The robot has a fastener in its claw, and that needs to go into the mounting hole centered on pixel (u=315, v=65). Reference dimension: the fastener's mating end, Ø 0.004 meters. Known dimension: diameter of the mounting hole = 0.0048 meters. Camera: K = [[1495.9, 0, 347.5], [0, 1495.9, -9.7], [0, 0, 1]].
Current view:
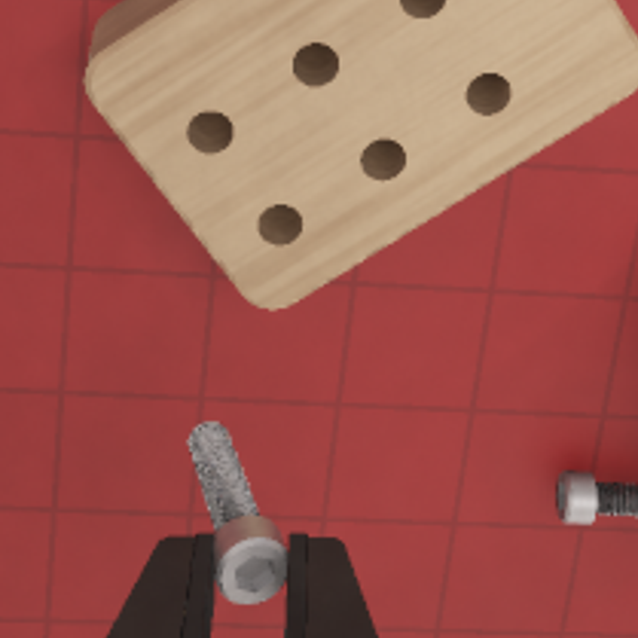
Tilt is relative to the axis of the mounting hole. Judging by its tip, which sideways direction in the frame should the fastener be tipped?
Right

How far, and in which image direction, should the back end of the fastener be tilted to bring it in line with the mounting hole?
10° to the left

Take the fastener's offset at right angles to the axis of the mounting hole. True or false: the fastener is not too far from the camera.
False

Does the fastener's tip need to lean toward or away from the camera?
It needs to lean toward the camera.

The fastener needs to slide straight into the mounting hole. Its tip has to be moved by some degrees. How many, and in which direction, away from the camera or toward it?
2 degrees, toward the camera.

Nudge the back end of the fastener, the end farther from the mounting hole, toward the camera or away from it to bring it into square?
Away from it

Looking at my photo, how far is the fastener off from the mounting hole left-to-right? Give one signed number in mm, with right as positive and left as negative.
-13.3 mm

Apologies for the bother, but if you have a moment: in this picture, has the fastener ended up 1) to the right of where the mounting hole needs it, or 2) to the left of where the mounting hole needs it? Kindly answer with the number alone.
2

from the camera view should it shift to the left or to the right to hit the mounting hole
to the right
